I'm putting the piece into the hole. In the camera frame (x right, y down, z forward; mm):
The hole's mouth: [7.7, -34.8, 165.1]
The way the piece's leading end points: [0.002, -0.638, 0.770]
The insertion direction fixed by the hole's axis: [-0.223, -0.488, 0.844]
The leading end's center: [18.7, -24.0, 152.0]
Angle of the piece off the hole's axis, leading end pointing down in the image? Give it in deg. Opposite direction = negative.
-10
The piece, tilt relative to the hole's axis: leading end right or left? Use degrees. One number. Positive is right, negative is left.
13
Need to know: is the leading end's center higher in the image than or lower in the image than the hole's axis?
Lower
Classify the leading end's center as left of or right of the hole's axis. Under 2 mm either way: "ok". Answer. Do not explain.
Right
